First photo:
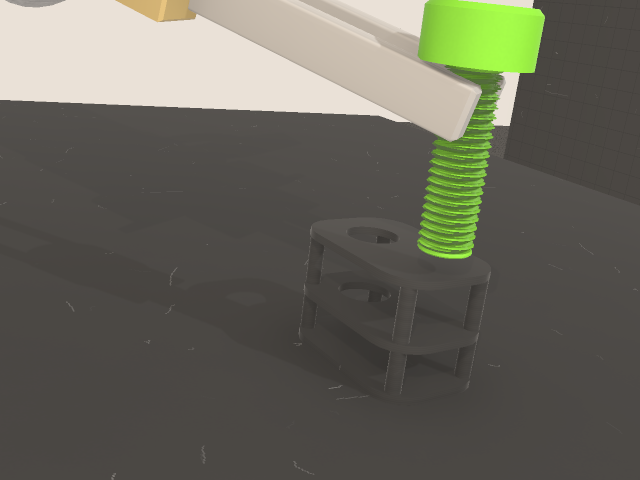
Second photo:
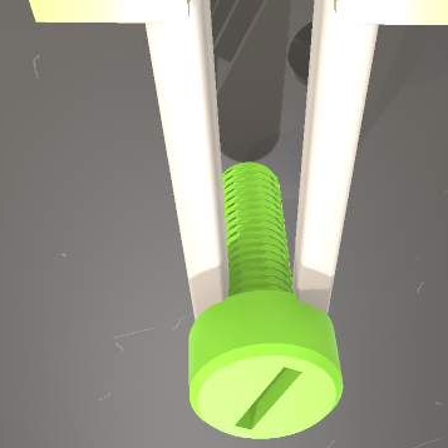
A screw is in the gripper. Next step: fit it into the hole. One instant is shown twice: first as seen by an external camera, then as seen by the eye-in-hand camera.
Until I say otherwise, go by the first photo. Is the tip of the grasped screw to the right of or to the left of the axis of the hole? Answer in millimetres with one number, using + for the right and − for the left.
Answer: 22
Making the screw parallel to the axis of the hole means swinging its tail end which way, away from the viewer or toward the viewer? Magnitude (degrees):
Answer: 1° away
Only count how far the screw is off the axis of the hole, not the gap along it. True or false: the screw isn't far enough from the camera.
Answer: True
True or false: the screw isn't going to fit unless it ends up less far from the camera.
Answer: False
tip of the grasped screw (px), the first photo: (444, 250)
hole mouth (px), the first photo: (372, 234)
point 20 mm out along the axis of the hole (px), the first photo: (381, 175)
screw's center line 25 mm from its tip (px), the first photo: (458, 163)
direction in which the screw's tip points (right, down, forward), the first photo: [-0.10, 0.94, 0.31]
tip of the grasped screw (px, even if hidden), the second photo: (247, 186)
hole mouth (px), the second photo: (326, 54)
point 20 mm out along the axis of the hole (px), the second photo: (339, 103)
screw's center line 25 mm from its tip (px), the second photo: (253, 254)
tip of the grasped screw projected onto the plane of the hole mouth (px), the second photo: (245, 168)
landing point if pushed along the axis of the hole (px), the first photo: (440, 273)
